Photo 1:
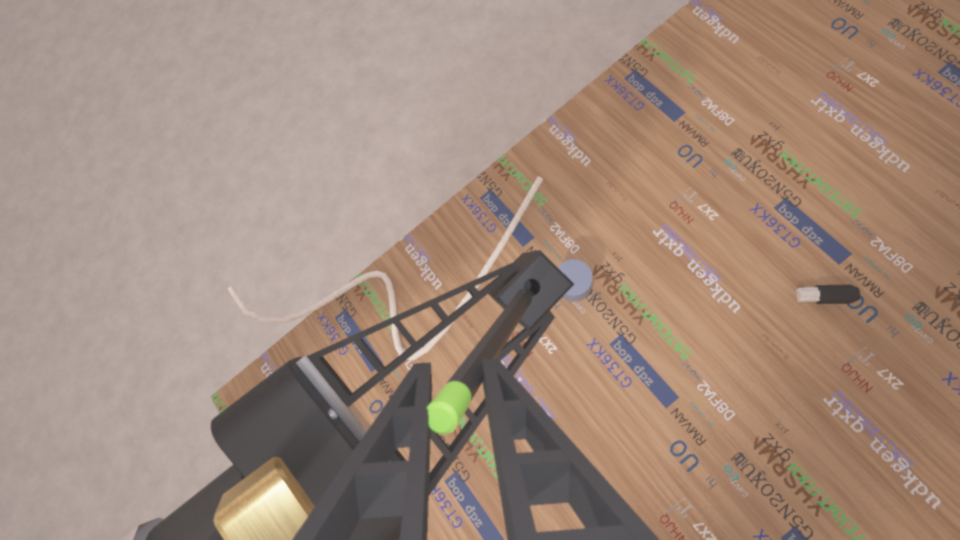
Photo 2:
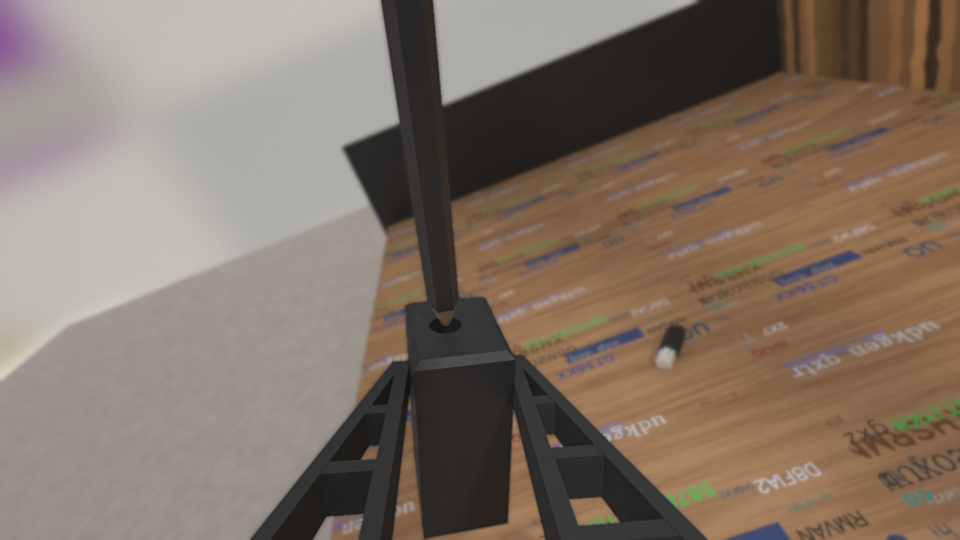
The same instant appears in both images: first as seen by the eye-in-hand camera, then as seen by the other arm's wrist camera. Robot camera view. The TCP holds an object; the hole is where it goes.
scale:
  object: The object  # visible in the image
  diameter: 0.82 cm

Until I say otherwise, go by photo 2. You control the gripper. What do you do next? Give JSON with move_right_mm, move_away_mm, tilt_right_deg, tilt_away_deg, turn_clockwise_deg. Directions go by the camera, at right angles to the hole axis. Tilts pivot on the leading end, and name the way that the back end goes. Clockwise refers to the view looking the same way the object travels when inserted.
{"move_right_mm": -0.4, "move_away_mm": 2.4, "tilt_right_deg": 4, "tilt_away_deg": 20, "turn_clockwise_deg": 0}
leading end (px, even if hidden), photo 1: [528, 290]
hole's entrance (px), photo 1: [531, 287]
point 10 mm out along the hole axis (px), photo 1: [535, 288]
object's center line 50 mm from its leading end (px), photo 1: [511, 316]
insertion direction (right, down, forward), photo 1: [-0.07, -0.01, 1.00]
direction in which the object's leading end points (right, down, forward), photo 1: [0.24, -0.17, 0.95]
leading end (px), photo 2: [446, 328]
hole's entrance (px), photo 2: [445, 325]
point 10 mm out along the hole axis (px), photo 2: [444, 292]
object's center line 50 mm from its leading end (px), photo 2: [427, 170]
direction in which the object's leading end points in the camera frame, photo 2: [0.03, 0.72, 0.70]
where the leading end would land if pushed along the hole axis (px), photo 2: [446, 329]
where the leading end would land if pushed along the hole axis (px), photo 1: [528, 290]
